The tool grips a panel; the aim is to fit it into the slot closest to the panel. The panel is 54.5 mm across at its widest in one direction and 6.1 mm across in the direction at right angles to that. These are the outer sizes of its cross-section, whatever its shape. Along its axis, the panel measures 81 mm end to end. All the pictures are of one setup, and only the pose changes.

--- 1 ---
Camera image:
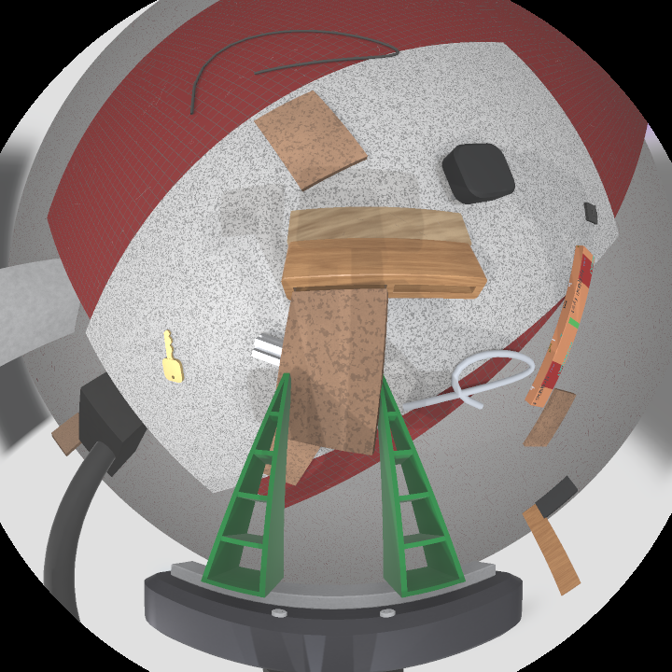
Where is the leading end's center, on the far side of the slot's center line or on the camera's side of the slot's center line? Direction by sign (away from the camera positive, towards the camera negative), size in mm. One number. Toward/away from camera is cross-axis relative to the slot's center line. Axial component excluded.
-7.1
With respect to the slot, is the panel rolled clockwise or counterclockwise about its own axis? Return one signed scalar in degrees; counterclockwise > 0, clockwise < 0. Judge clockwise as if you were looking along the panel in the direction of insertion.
14
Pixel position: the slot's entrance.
(340, 289)
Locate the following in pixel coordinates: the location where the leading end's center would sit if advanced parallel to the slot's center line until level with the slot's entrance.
(338, 281)

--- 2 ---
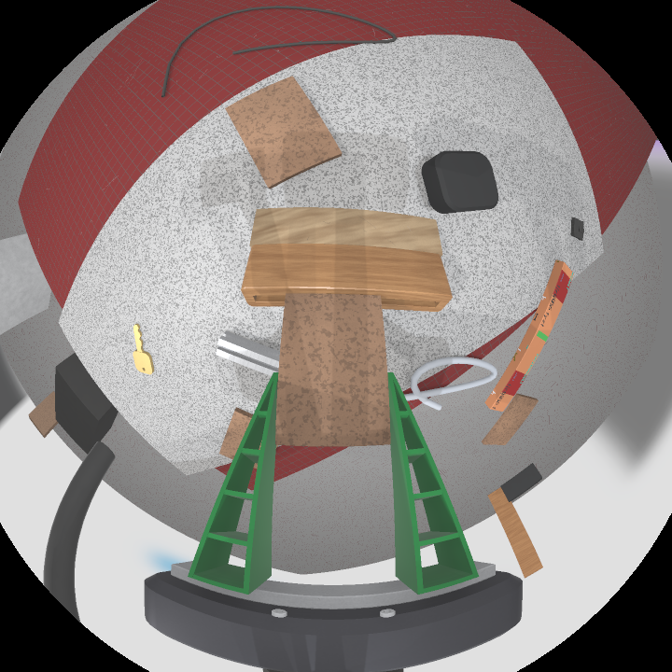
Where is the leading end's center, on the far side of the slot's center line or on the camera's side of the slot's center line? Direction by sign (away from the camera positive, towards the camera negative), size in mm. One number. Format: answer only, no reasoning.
-4.4
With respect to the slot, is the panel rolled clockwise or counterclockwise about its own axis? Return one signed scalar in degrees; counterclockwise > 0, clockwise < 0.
1
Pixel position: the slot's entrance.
(299, 299)
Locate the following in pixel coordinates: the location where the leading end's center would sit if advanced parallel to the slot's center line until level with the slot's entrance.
(333, 296)

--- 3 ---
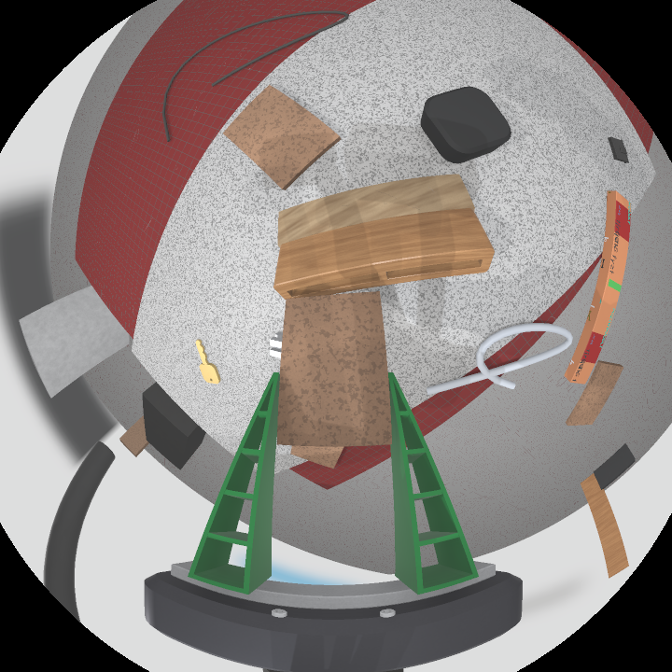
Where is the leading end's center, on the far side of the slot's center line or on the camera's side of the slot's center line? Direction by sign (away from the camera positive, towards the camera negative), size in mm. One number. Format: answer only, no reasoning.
3.3
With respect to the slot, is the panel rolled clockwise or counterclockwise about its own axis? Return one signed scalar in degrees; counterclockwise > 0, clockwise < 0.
-11
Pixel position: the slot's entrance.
(331, 285)
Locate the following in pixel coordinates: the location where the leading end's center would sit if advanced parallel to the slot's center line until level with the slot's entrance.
(332, 288)
